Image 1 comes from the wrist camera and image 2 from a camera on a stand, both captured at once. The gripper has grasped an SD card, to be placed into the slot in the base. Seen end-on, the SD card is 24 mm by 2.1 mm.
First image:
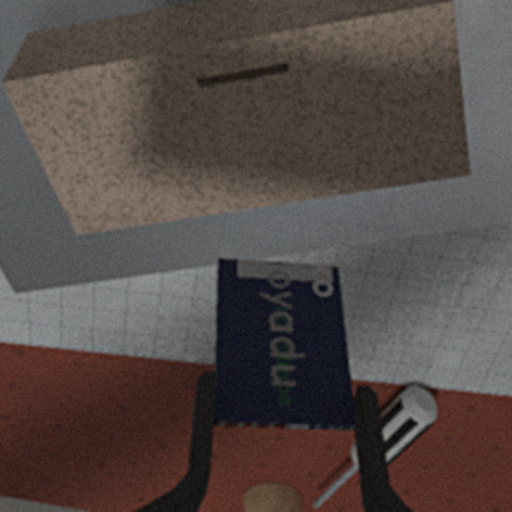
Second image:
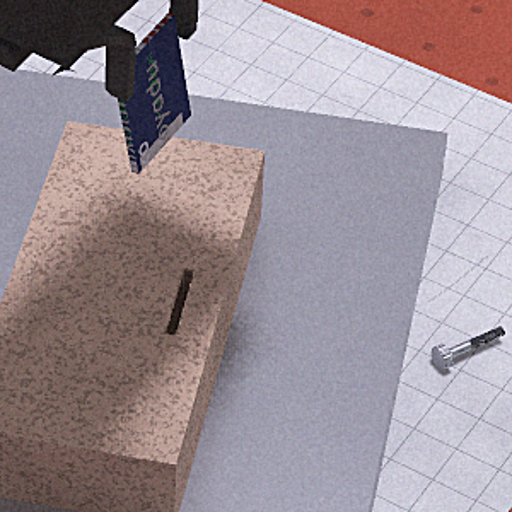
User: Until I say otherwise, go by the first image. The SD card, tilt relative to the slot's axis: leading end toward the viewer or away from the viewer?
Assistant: Toward
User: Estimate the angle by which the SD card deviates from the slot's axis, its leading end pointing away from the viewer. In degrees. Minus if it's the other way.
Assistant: -8
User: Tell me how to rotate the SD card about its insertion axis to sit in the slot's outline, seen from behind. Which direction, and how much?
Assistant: Counterclockwise, 21 degrees
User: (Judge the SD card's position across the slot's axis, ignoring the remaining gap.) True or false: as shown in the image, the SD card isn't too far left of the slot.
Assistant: True
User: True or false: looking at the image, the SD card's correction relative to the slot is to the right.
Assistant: False
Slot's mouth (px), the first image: (242, 76)
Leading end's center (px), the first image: (278, 264)
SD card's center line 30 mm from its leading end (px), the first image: (284, 414)
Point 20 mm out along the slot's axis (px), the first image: (238, 121)
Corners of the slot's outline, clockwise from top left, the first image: (196, 79), (286, 64), (288, 72), (198, 87)
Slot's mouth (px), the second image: (180, 300)
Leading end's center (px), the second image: (161, 143)
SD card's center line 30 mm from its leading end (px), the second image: (145, 49)
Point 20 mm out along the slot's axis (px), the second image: (181, 248)
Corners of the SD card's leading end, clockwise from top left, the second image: (184, 113), (191, 115), (138, 174), (131, 172)
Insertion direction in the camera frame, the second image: [0.02, 0.66, 0.75]
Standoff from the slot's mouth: 64.5 mm
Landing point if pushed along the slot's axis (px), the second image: (159, 323)
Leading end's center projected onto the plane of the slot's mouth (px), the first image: (279, 81)
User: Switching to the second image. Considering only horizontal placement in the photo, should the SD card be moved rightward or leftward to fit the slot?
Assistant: It should be moved rightward.
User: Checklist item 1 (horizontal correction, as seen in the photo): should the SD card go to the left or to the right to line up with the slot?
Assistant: Right
